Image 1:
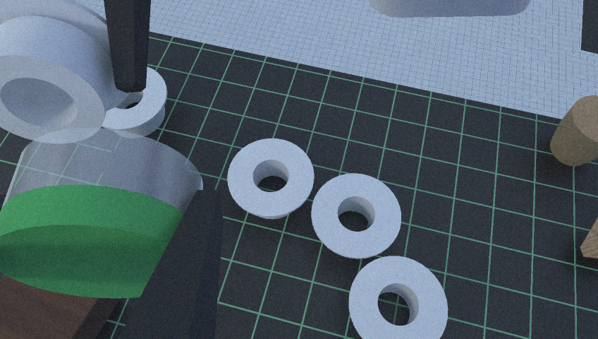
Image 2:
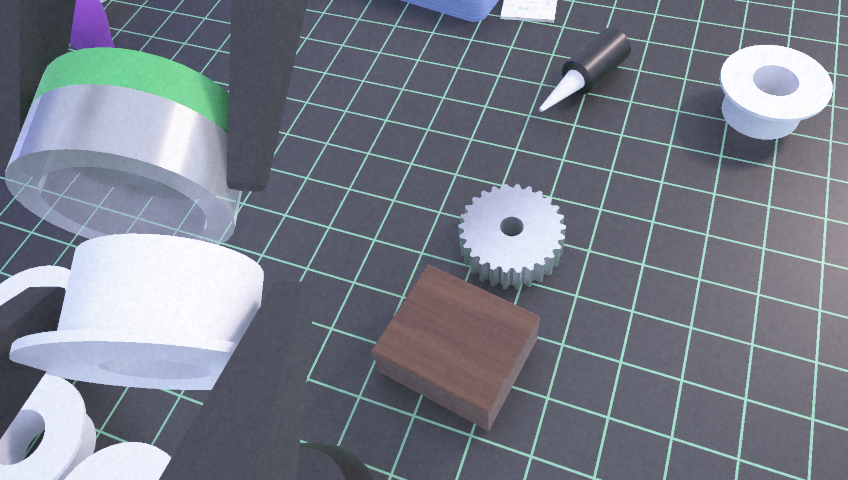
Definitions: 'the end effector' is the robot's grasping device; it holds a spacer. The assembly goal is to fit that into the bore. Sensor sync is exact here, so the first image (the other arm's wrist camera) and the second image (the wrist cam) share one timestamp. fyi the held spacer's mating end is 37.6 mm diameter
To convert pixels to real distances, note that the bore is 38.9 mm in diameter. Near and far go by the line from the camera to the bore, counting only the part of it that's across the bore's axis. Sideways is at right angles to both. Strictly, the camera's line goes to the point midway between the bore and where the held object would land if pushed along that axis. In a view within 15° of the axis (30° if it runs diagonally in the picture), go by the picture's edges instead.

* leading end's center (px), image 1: (39, 104)
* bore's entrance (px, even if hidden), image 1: (116, 181)
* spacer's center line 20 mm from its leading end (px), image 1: (55, 62)
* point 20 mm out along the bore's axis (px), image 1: (127, 130)
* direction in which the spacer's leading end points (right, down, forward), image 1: [0.09, 0.79, -0.61]
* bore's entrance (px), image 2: (126, 208)
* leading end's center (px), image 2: (173, 267)
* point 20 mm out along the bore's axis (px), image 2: (105, 283)
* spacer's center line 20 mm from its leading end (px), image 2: (158, 360)
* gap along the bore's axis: 21 mm
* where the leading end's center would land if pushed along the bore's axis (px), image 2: (193, 181)
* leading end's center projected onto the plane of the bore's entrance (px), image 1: (19, 160)
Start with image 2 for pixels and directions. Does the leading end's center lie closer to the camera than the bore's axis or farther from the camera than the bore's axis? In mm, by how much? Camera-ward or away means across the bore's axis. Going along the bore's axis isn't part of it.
closer, 23 mm
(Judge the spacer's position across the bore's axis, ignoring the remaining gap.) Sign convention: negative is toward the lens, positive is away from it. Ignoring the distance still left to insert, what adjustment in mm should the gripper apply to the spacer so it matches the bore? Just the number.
23
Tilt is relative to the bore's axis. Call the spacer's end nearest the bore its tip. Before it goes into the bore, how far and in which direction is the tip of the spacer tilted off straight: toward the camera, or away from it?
2° toward the camera
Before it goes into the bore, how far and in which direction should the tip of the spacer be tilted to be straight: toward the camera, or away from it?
2° away from the camera
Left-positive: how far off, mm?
-13 mm
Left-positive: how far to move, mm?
13 mm
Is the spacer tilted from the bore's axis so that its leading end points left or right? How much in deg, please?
left, 4 degrees
